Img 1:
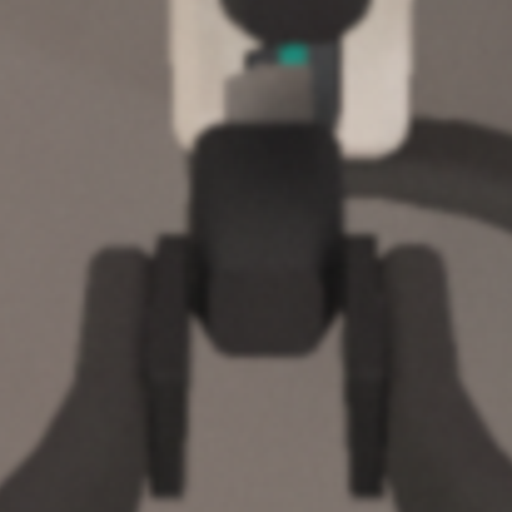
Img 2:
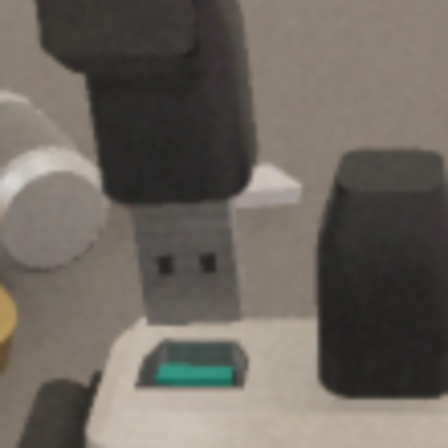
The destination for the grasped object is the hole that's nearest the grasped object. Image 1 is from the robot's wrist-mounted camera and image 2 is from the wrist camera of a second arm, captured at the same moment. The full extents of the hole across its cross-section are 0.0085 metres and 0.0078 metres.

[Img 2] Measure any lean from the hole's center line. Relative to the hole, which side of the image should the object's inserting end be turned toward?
Left

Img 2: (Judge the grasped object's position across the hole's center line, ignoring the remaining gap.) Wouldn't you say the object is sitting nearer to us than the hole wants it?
No

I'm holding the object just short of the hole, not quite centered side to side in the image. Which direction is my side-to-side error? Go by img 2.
Rightward.

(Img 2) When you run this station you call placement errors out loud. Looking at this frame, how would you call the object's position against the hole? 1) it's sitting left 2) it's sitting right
2
